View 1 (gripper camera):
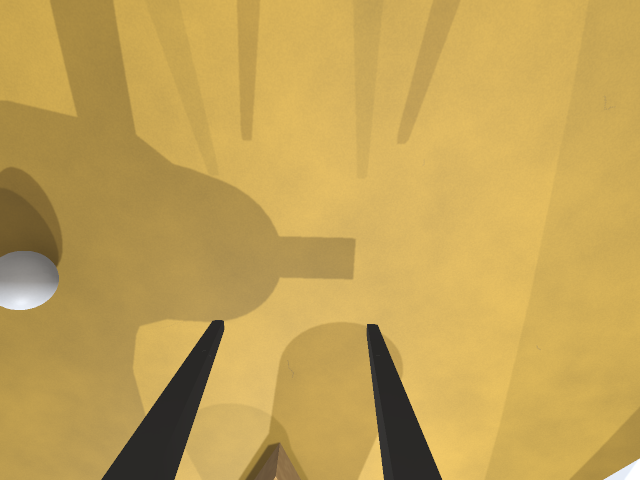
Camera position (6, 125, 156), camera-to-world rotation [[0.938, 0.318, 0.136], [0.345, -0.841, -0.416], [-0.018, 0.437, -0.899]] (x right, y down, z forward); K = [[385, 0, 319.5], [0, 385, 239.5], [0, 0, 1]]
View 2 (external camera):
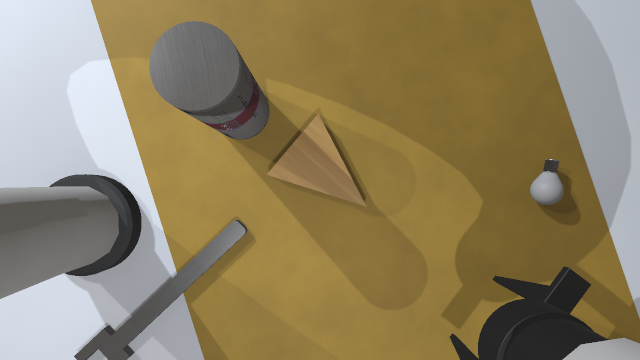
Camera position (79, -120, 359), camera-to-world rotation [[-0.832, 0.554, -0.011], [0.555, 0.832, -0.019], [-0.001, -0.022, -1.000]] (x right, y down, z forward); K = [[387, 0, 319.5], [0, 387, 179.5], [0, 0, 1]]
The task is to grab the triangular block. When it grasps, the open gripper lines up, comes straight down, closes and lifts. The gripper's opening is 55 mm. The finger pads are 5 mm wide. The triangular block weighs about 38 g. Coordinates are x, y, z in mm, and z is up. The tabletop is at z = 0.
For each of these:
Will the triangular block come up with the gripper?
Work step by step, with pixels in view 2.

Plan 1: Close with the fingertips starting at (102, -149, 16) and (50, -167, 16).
Open fingertips: (280, 175) and (317, 126)
Their height above the table: 16 mm
Way in: a finger hits the triangular block at (277, 178).
Answer: No.
